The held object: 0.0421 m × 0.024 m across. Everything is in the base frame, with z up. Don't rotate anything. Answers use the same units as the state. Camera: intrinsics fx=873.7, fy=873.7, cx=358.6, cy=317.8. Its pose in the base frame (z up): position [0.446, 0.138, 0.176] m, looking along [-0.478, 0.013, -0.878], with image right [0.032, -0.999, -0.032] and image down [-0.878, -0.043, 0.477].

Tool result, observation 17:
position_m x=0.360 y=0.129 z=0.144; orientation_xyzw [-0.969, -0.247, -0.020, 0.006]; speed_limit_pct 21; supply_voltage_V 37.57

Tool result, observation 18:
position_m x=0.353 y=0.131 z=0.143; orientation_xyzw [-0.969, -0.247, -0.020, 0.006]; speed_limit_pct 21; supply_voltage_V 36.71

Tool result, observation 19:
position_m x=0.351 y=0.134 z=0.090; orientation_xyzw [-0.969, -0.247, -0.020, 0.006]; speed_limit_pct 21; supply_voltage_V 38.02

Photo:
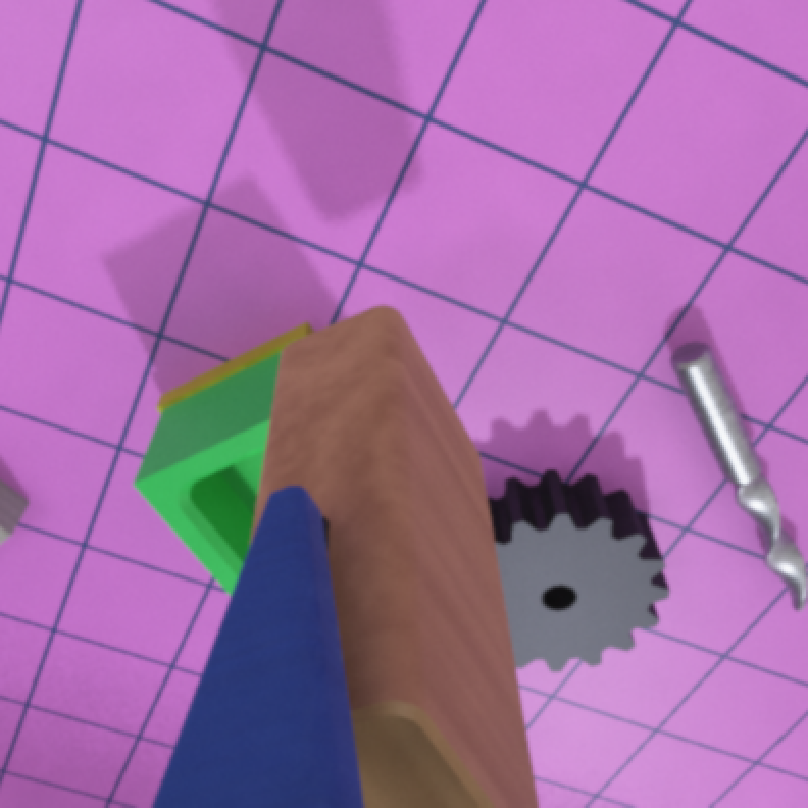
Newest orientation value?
[-0.969, -0.247, -0.020, 0.006]

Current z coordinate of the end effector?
0.090

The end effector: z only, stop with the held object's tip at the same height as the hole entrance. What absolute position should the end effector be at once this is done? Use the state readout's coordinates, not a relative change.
x=0.351 y=0.134 z=0.084

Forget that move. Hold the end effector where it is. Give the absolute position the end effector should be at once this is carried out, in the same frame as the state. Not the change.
x=0.351 y=0.134 z=0.090

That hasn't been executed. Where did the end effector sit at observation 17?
x=0.360 y=0.129 z=0.144
